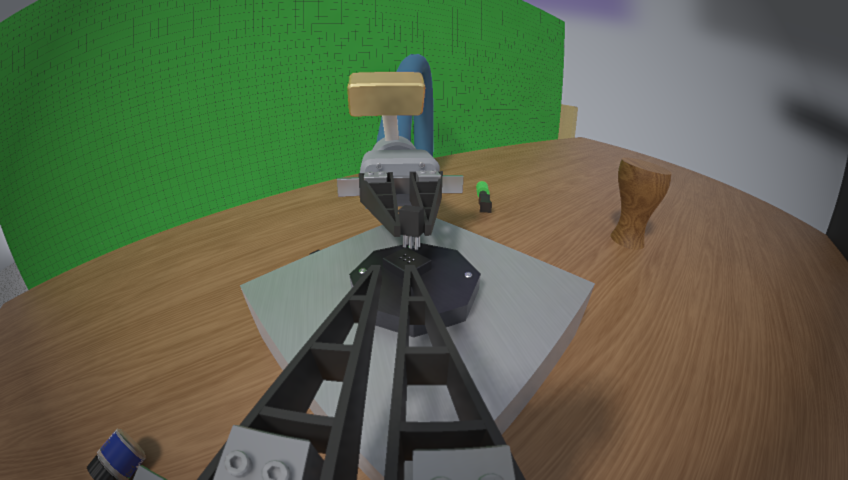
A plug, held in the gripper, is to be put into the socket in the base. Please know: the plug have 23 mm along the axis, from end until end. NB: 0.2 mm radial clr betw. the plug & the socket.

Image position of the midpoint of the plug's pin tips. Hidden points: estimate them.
(411, 246)
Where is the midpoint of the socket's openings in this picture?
(406, 258)
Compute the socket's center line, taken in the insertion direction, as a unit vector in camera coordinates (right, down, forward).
[0.00, 0.88, 0.48]
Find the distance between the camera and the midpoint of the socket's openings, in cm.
17.7 cm
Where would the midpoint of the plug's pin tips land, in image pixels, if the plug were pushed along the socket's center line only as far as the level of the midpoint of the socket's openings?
(412, 258)
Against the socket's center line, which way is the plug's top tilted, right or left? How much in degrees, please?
right, 1°
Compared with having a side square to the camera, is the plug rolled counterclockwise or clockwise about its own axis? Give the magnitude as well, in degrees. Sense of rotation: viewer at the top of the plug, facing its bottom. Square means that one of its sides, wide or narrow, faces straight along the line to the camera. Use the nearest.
Unclear from this view: somewhere between 40° clockwise and 10° clockwise. I'd look again from closer, or from another side.
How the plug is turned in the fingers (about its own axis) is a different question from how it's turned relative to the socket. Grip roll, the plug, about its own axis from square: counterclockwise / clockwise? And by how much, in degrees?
Unclear from this view: probably between 56° clockwise and 25° clockwise. A closer look or another angle would help.
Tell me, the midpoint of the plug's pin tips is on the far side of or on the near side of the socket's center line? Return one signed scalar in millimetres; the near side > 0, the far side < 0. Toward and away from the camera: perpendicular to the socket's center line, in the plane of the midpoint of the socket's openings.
-1
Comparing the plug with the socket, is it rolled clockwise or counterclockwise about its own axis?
counterclockwise
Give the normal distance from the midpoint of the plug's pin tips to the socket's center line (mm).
3 mm
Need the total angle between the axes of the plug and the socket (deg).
3°
